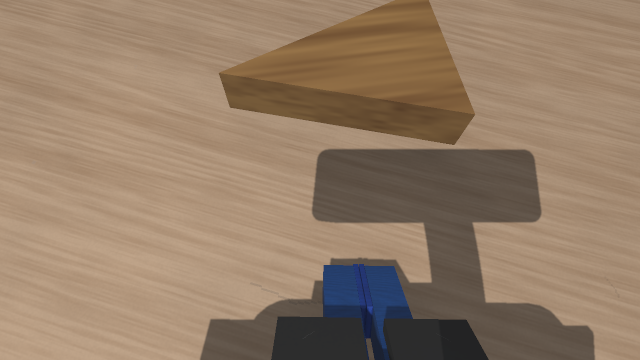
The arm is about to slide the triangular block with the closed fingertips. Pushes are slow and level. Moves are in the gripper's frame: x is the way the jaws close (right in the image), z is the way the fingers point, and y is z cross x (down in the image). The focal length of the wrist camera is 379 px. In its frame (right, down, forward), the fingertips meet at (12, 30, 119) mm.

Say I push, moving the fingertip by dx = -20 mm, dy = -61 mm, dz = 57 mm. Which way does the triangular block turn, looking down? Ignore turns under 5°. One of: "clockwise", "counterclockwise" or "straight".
clockwise
